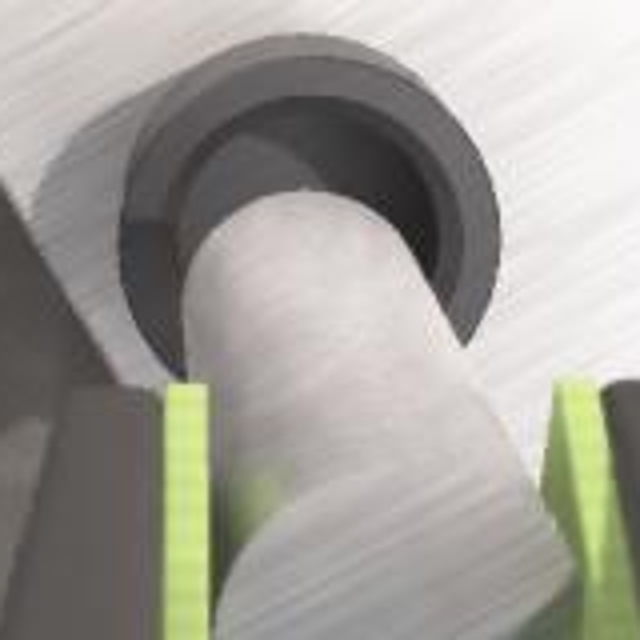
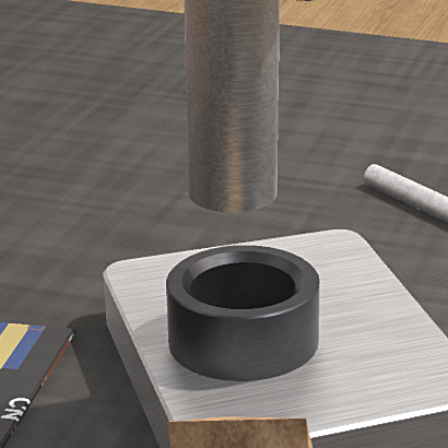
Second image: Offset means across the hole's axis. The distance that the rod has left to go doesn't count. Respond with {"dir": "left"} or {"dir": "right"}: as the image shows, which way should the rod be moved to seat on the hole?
{"dir": "right"}
